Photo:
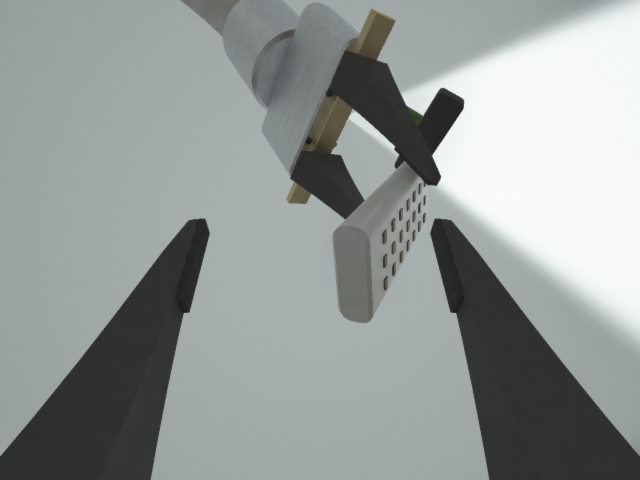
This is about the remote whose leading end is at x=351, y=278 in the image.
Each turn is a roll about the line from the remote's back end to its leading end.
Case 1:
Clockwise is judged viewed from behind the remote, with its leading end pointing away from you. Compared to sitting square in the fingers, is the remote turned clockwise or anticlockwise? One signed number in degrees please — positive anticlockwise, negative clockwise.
-32
